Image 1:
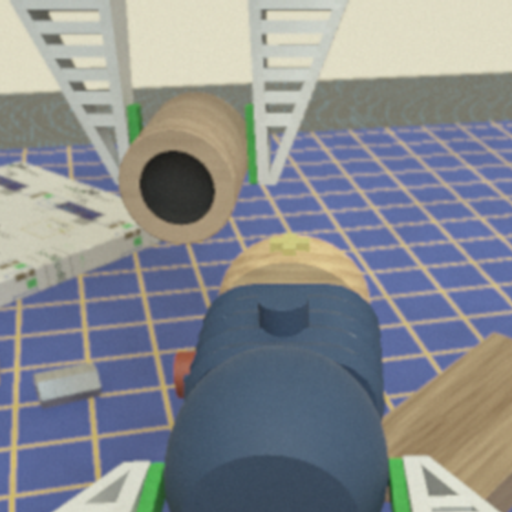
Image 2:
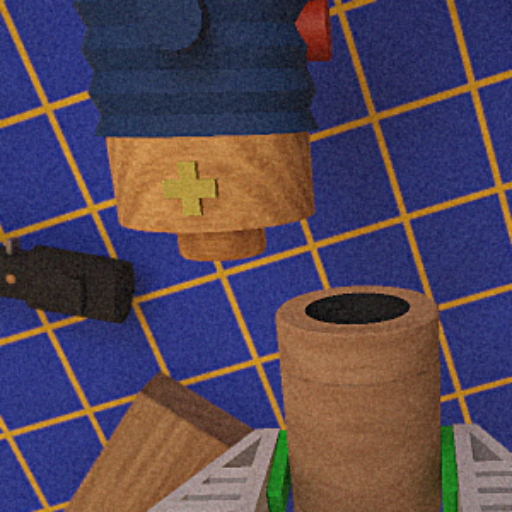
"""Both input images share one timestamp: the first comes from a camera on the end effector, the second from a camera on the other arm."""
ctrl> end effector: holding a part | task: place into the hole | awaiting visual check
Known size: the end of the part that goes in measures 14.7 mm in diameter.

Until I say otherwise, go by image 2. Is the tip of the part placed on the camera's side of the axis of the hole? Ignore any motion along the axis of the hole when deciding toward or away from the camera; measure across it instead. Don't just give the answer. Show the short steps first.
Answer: Image 2: leading end at (223, 252), hole at (357, 307)
Image 1: leading end at (296, 293), hole at (177, 188)
Let g be the gap along the axis, d the offset away from image 2's camera, and s the offset to the right in image 2
s ≈ -20.4 mm
In image 2 it looks 10.4 mm out along the axis: 0.95 g + 0.3 d + 0.03 s = 10.4
In image 1 it looks 32.4 mm across the axis (right is positive): 0.67 d - 0.74 s = 32.4
Solving: g = 3.4 mm, d = 25.8 mm
Answer: no
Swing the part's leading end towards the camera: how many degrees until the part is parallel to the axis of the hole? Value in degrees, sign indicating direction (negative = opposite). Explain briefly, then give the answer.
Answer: If it were straight, the part would be seen about 77° from end-on
It's seen about 79° from end-on
Its tail end leans 79 - 77 = 2° away from the camera, so its leading end points towards the camera
Answer: -2
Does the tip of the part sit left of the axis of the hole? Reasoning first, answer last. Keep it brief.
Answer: Leading end at (223, 252), hole at (357, 307)
Gap along the axis ≈ 3.5 mm
Pushed straight in, it lands at (226, 272)
Its miss has a component of 127.4 px left
Scale that way ≈ 6.23 px/mm
Offset = 127.4 / 6.23 = 20.4 mm
Answer: yes
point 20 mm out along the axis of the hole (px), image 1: (159, 220)
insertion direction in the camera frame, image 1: [0.00, -0.54, 0.84]
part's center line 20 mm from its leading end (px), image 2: (209, 130)
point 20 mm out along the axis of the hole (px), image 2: (350, 171)
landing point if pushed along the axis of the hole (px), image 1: (297, 287)
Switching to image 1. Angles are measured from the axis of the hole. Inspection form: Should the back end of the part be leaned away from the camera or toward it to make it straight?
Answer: The back end should be leaned 2° toward the camera.
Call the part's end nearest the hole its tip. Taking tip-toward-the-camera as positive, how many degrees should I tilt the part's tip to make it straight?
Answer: -2 degrees
